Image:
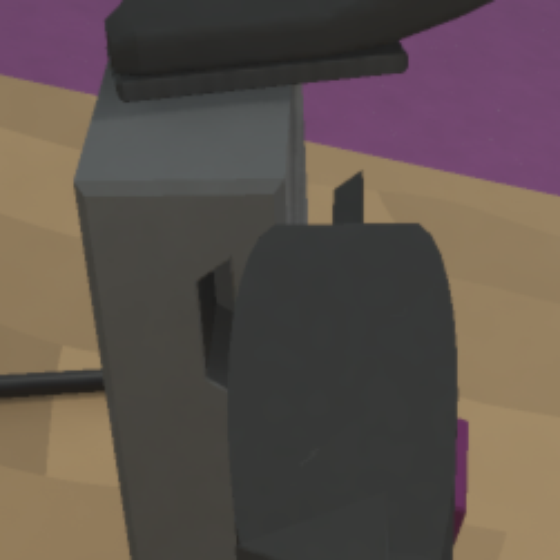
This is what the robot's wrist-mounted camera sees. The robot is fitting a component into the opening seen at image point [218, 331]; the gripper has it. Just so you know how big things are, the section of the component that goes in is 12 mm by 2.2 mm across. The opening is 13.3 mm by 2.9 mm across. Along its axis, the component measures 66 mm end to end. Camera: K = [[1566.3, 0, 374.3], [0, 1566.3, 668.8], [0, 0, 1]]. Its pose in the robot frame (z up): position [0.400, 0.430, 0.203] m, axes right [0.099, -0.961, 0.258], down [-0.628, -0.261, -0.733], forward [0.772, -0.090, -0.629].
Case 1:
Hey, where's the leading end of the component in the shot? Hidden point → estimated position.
(349, 241)
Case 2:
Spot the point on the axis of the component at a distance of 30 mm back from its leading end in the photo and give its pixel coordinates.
(347, 478)
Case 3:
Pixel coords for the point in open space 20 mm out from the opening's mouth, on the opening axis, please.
(201, 474)
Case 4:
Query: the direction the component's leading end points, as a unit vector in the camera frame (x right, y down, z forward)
[-0.01, -0.69, 0.73]
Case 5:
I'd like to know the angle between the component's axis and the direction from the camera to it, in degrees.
28°
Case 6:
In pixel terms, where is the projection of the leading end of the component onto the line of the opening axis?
(213, 374)
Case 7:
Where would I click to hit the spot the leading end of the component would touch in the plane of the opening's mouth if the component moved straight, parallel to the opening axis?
(350, 200)
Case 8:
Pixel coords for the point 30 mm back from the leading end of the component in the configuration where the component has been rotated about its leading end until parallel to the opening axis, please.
(347, 478)
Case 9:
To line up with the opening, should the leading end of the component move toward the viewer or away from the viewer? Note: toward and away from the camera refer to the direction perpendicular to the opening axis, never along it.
away
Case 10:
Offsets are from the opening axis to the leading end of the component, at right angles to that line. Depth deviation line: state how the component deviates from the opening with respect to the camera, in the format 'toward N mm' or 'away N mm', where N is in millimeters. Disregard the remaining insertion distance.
toward 12.9 mm
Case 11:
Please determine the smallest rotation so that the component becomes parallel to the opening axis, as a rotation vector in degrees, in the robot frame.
[0, 0, 0]
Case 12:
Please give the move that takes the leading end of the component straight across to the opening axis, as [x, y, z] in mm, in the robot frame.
[-0.3, 7.7, -14.2]
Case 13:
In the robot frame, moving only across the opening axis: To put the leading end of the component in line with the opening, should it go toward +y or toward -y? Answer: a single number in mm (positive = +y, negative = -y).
7.7
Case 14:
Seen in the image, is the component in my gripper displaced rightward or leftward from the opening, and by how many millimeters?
Rightward, 9.8 mm
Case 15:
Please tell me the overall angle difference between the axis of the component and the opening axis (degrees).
0°
